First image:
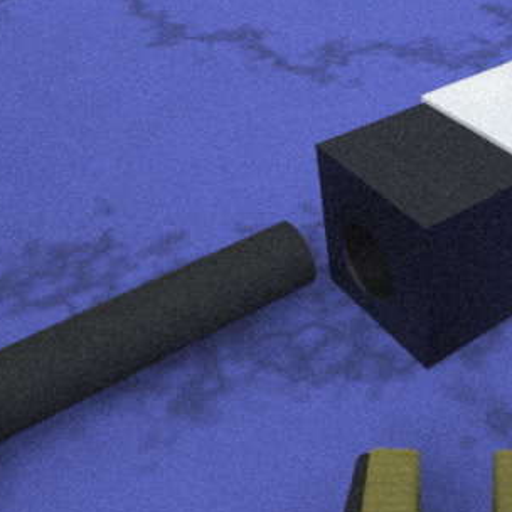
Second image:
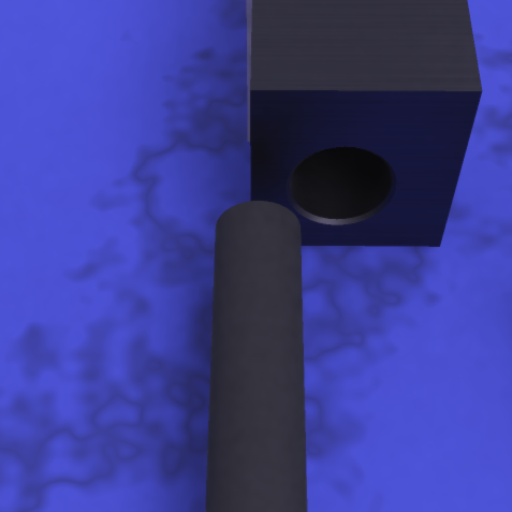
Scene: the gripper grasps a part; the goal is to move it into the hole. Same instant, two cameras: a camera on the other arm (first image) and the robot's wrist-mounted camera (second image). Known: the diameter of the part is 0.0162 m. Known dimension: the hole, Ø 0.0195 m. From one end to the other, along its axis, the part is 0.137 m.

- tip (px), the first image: (297, 251)
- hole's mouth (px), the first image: (365, 262)
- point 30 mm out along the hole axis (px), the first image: (246, 323)
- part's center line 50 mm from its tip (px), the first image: (82, 355)
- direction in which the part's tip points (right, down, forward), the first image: [0.76, -0.40, 0.51]
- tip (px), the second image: (258, 230)
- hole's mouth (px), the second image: (340, 187)
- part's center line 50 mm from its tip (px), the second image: (256, 468)
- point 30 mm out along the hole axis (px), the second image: (346, 315)
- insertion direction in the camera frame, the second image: [0.02, -0.86, 0.50]
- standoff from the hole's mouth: 9 mm
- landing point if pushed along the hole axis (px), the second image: (258, 195)
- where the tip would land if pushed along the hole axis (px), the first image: (328, 237)
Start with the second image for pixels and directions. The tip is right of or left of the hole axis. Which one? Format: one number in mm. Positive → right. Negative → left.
-16
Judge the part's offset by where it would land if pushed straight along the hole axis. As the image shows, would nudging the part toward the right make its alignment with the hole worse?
No
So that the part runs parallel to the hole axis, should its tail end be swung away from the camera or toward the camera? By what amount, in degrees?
toward, 1°
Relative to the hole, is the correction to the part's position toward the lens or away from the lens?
Toward the lens
